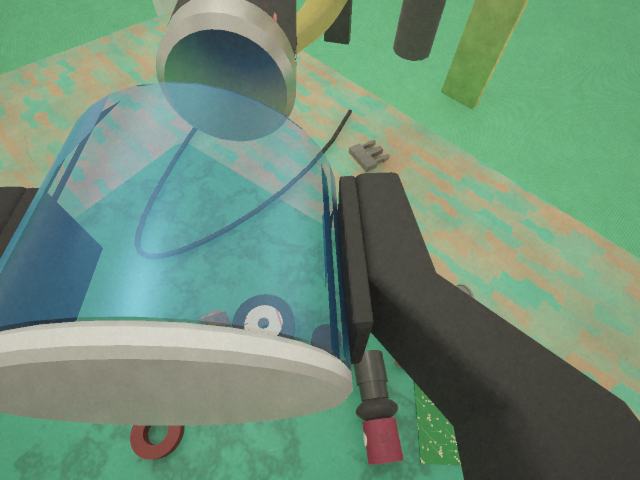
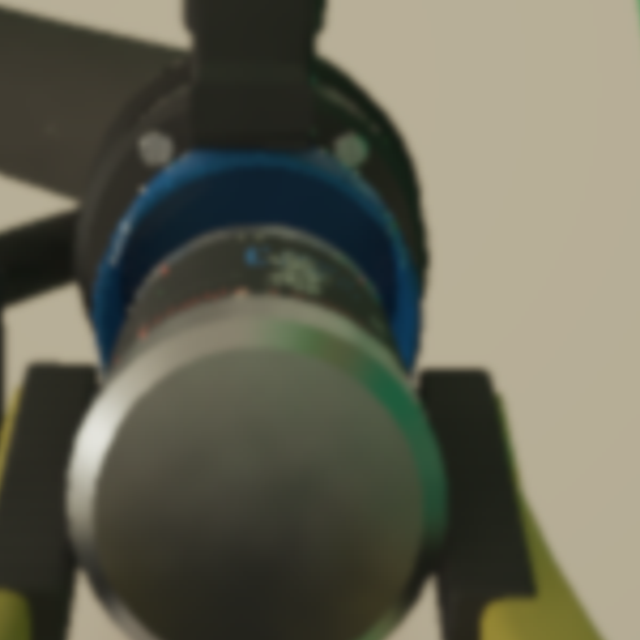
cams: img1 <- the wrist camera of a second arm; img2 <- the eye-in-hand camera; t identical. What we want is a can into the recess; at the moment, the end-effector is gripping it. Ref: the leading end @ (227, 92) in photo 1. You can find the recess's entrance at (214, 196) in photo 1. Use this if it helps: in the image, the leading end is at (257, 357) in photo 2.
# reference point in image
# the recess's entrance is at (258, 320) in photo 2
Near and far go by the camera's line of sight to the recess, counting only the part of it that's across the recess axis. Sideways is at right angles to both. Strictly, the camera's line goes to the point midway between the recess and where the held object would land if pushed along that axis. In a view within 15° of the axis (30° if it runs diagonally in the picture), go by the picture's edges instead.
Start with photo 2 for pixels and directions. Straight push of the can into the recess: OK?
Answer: Yes. It's lined up and straight, so guide it straight in.
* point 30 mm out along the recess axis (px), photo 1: (232, 92)
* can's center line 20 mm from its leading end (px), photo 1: (236, 45)
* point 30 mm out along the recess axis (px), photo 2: (257, 365)
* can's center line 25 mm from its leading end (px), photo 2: (257, 404)
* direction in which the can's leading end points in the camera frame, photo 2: [0.02, -0.05, 1.00]
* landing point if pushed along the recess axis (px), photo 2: (257, 313)
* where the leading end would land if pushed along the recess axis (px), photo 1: (208, 196)
